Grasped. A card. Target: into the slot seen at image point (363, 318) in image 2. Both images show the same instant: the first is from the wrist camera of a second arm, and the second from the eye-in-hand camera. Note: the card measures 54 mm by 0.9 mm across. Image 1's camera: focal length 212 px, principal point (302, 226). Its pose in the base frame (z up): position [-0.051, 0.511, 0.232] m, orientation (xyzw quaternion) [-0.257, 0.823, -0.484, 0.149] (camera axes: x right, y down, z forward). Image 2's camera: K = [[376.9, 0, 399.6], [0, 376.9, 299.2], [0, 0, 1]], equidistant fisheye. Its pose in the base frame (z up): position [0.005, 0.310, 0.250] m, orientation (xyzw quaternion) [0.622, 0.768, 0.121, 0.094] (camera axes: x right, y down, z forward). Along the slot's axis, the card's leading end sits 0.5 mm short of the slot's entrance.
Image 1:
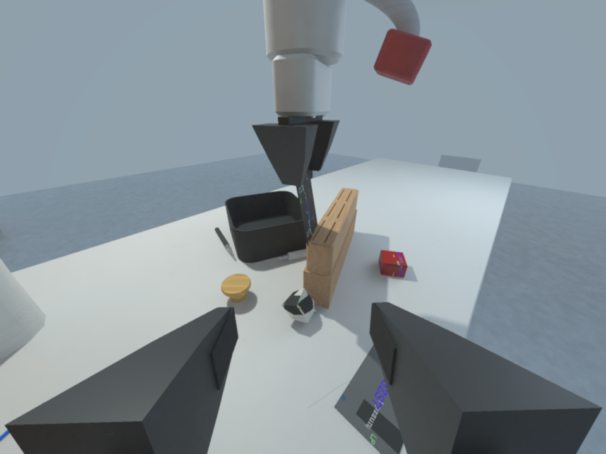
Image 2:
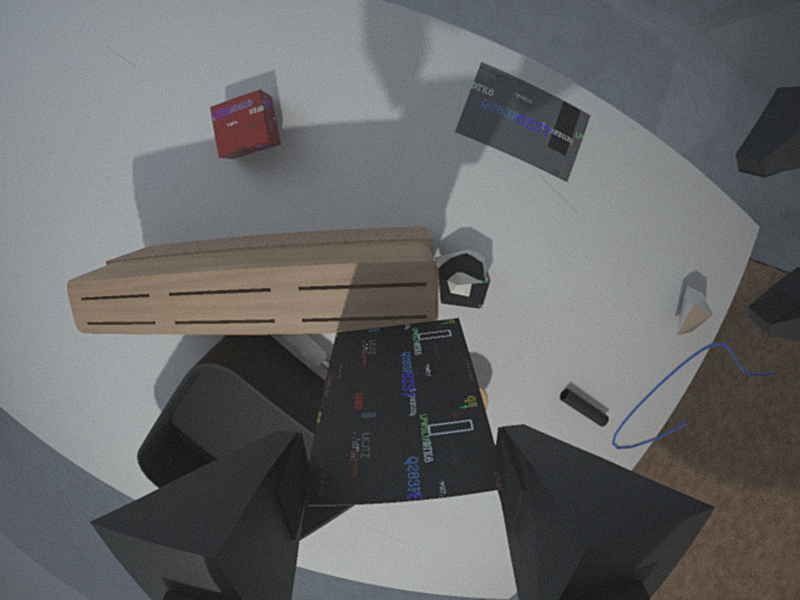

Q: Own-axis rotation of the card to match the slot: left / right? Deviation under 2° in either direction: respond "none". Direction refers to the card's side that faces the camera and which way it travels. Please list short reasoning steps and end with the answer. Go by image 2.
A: Across its leading end, its midline runs from (339, 332) to (455, 318)
Matched to the slot, that would run from (338, 327) to (455, 323)
So it's rolled about 6° left
Answer: right
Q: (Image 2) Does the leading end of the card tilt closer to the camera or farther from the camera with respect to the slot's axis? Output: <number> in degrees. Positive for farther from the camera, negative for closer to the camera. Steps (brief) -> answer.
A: Leading end at (397, 325)
50 mm back along its center line: (399, 407)
If it were straight, that would be at (397, 384)
The difference has a component of 23.4 px farther from the camera
At about 2.64 px/mm, that's 23.4 / 2.64 = 8.9 mm
Its tail end leans asin(8.9 / 50) = 10° that way, so its leading end points closer to the camera
Answer: -10
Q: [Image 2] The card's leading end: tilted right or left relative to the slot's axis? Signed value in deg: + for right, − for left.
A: -2
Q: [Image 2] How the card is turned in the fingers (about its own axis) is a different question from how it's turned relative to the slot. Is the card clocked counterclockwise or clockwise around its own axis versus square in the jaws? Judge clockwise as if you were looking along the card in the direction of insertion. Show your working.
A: Across its leading end, its midline runs from (339, 332) to (455, 318)
Square in the fingers, that would run from (338, 327) to (455, 323)
So it's rolled about 6° counterclockwise
Answer: counterclockwise
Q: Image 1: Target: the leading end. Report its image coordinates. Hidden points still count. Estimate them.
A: (312, 234)
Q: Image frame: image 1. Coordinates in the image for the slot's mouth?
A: (319, 229)
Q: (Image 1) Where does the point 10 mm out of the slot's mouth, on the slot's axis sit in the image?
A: (319, 222)
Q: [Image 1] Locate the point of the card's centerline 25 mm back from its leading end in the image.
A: (309, 215)
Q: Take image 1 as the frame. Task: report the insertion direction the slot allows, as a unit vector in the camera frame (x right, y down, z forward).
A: [0.00, 0.87, 0.49]
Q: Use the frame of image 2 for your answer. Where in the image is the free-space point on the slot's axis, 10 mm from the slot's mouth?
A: (361, 327)
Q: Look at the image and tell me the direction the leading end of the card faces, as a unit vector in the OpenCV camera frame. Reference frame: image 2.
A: [-0.02, -0.47, 0.88]
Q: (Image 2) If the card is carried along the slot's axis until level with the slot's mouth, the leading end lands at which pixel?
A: (397, 325)
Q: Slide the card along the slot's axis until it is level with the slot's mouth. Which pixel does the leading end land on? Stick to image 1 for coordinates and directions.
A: (312, 234)
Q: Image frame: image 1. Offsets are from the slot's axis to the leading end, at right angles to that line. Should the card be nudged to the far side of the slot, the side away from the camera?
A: Yes
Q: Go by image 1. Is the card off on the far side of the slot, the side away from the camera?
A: No
